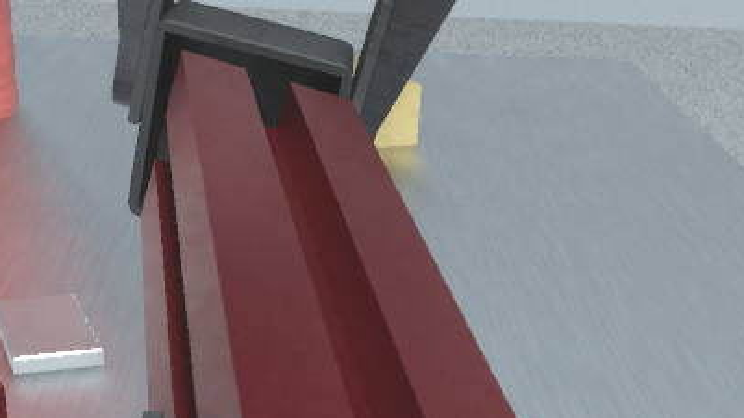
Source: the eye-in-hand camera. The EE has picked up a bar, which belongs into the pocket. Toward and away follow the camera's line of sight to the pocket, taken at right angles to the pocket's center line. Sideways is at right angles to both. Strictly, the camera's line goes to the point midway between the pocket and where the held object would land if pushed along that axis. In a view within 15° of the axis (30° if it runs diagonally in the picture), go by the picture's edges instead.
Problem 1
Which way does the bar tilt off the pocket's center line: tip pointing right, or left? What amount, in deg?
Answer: 10.4° left
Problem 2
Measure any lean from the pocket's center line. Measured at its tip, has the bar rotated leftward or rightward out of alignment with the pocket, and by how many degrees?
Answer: Leftward, 10.4°
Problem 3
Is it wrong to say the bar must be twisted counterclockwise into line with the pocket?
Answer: No
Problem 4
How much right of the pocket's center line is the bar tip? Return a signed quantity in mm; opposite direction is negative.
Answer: 2.1
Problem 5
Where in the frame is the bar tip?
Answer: (244, 159)
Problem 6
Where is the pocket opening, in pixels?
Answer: (237, 143)
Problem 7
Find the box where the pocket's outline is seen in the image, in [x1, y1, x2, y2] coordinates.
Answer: [137, 31, 342, 246]
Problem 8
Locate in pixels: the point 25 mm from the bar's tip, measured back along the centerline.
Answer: (257, 211)
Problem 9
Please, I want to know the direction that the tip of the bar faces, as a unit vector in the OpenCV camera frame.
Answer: [-0.15, -0.57, 0.81]
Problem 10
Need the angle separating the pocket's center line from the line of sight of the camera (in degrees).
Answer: 15.3
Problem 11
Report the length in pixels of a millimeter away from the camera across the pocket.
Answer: 5.5
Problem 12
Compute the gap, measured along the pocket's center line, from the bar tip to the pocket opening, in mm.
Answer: 10.5
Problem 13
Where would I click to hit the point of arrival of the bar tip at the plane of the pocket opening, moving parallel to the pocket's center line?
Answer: (249, 144)
